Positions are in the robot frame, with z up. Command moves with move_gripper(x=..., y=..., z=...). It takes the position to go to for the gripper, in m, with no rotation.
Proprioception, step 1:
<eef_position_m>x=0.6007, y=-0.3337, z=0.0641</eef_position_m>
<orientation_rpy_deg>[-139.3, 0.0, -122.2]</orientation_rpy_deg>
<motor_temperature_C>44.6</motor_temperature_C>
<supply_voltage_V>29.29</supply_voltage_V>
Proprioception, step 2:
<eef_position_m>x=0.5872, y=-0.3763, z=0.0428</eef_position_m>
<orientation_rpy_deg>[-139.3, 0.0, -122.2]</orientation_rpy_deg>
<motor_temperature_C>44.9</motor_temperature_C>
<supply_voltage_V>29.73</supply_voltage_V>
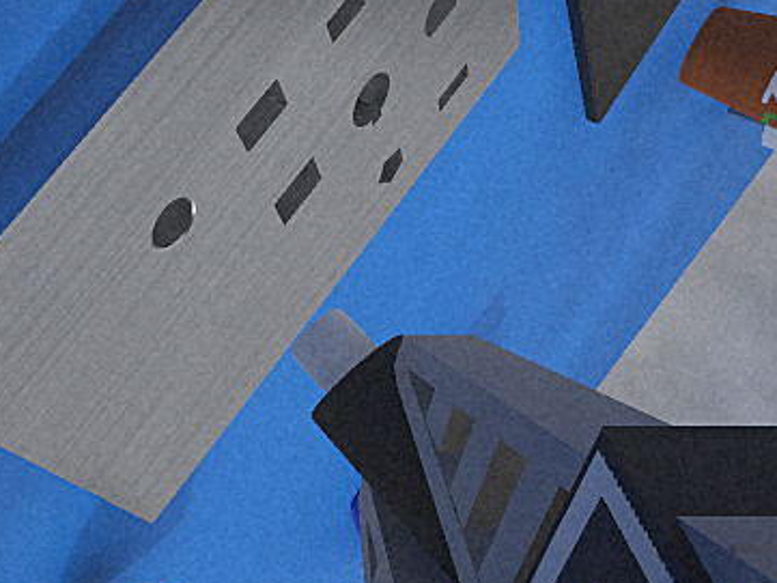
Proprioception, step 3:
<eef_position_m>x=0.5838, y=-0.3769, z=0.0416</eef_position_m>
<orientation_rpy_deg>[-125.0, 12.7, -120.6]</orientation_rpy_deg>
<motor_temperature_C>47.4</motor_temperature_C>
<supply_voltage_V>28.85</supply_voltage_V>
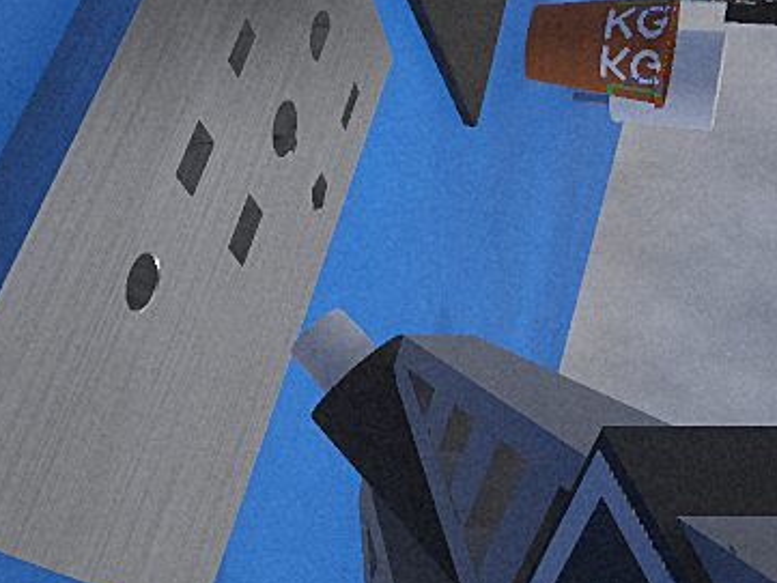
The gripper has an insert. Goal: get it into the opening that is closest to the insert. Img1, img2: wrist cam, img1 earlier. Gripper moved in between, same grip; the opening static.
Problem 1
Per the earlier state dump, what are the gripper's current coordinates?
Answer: x=0.5838, y=-0.3769, z=0.0416
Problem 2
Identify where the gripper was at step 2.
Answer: x=0.5872, y=-0.3763, z=0.0428
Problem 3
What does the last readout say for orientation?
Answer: [-125.0, 12.7, -120.6]
